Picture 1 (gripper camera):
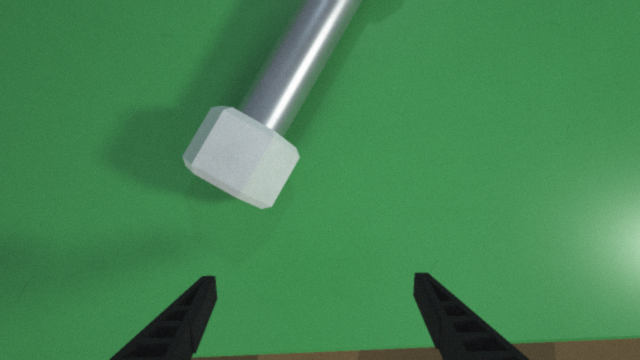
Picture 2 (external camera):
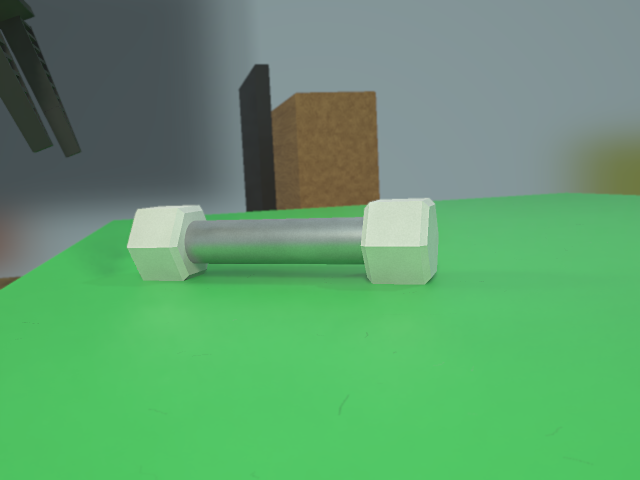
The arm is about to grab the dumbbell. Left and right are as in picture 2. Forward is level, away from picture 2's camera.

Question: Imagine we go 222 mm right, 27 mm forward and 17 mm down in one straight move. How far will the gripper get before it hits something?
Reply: All the way
